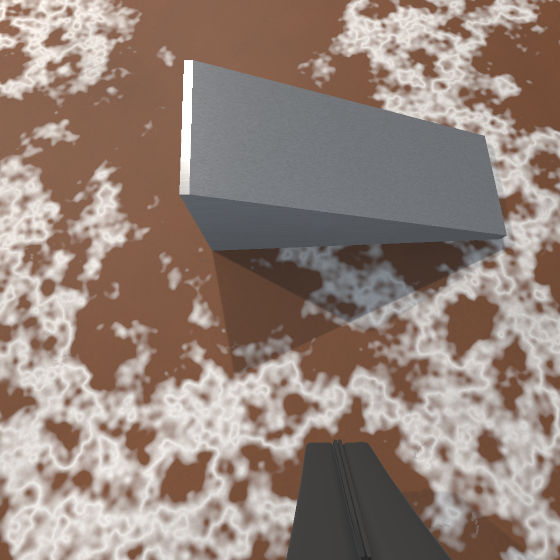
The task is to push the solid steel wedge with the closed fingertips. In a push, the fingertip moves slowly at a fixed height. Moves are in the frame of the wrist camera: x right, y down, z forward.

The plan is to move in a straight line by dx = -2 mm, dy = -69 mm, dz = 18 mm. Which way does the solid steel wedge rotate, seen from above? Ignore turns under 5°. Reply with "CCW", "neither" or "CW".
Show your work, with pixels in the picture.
The push goes from [336, 464] to [318, 168].
In the picture, it goes mostly up.
The center of mass is at [316, 175]. Projected to the push's height, it's at [317, 166].
The push's line passes through the center of mass.
Pushing up, through the center of mass, slides it with almost no turn.
Answer: neither
